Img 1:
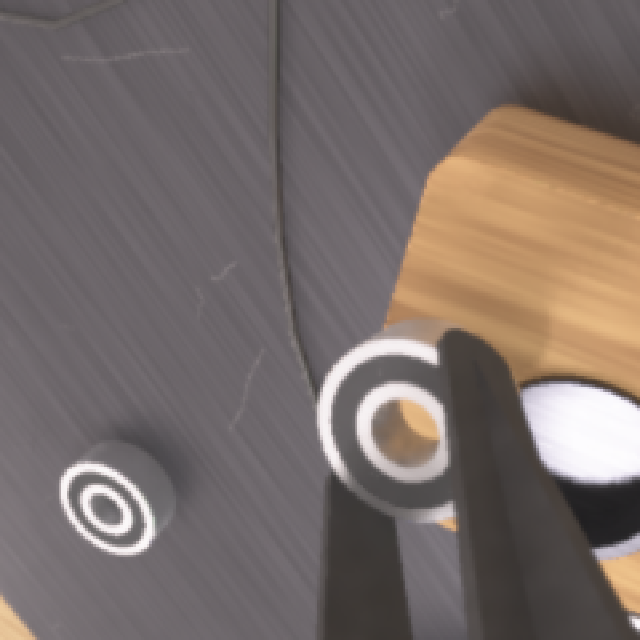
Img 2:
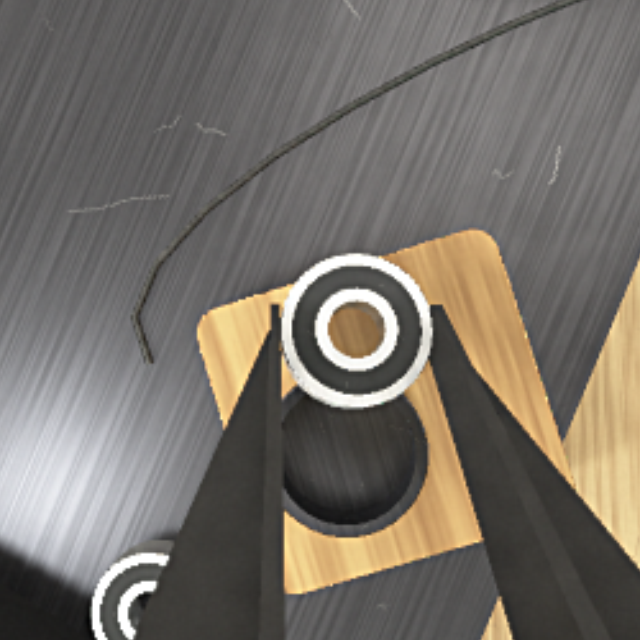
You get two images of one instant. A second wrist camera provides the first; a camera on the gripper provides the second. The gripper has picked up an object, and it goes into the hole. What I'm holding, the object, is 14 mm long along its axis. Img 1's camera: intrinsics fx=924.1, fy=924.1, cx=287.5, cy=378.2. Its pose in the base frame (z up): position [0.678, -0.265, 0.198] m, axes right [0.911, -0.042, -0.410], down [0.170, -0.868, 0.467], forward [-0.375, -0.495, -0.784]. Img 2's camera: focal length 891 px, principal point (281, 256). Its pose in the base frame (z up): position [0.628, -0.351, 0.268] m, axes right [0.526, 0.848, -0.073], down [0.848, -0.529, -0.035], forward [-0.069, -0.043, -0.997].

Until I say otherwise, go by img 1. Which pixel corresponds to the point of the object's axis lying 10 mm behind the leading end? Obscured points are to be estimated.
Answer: (412, 425)
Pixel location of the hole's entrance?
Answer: (570, 476)
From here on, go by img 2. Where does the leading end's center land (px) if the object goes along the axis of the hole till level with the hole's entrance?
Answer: (351, 333)
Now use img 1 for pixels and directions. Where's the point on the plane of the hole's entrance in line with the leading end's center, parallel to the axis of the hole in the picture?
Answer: (449, 378)
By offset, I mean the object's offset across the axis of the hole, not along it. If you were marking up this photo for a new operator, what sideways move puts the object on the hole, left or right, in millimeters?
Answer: Right, 28.6 mm
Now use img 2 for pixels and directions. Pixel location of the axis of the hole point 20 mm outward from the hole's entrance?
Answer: (344, 470)
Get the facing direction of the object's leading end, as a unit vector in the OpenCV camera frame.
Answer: [-0.01, 0.19, 0.98]
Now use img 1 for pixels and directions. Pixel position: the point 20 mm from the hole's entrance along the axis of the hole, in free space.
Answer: (550, 537)
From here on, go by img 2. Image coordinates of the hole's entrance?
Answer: (345, 454)
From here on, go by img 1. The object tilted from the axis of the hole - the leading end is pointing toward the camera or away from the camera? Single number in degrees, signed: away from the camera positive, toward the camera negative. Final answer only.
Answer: 7
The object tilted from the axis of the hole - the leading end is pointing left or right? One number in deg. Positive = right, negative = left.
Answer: 7
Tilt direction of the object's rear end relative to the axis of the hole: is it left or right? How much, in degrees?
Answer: 7° left
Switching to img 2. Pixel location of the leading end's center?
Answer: (351, 335)
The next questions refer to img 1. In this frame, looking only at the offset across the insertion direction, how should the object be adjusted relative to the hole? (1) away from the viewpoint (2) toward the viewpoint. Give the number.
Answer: 1
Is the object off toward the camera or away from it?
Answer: toward
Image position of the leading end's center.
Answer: (432, 407)
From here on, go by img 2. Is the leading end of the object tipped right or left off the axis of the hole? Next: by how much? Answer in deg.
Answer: 5° left
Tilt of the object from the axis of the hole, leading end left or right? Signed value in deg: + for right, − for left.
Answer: -5
